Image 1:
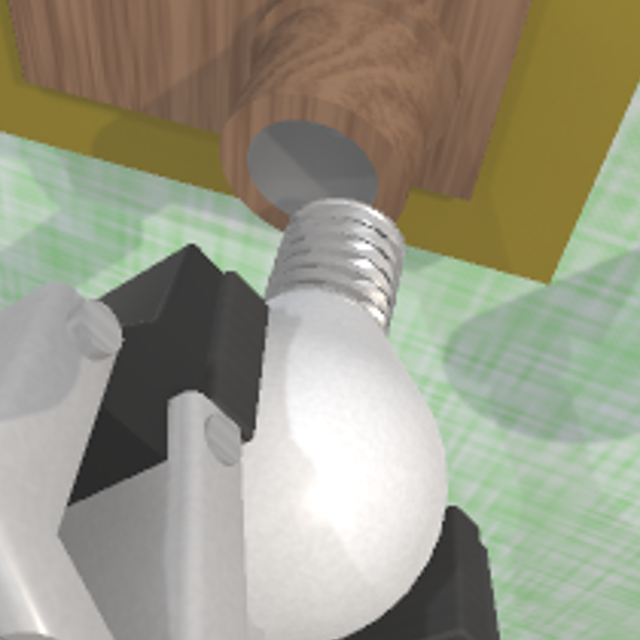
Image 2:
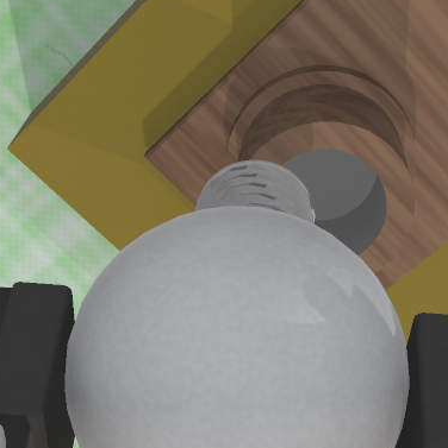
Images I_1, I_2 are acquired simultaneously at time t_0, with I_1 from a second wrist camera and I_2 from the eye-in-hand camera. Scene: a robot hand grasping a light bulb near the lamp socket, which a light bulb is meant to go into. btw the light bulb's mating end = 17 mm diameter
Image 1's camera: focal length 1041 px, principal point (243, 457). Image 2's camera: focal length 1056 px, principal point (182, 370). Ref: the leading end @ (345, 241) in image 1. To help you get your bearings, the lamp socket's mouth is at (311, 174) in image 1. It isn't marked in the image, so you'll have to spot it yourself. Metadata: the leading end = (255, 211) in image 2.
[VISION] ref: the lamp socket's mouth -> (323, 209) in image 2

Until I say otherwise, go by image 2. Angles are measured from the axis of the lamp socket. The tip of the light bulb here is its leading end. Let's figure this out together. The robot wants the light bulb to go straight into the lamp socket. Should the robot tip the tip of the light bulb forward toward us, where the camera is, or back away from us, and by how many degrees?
Back away from us, 6 degrees.
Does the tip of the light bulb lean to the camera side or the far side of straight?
It leans to the camera side, by 6°.
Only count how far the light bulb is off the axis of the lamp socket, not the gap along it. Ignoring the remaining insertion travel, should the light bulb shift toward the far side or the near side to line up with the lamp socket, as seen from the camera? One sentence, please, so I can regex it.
It should shift toward the far side.
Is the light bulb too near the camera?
Yes
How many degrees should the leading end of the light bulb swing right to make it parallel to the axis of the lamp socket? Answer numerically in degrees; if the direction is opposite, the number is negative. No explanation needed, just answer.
-2
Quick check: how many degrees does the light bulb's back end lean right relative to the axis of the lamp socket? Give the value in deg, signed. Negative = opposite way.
-2
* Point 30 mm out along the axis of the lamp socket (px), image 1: (235, 352)
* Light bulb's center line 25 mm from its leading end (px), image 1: (306, 386)
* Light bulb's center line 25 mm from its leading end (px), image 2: (243, 308)
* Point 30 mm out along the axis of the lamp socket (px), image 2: (330, 306)
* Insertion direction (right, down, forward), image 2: [0.09, -0.52, 0.85]
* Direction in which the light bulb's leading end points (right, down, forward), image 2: [0.11, -0.60, 0.79]
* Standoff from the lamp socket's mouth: 3.0 mm
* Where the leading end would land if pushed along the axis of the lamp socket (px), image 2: (255, 203)
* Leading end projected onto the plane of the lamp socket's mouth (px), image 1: (351, 225)
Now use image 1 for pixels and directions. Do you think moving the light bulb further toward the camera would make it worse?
No
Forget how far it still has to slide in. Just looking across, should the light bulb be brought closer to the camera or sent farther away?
closer
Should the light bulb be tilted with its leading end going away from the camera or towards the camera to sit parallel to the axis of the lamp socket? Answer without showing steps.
Towards
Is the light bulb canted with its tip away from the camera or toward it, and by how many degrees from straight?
Tip away from the camera, 4°
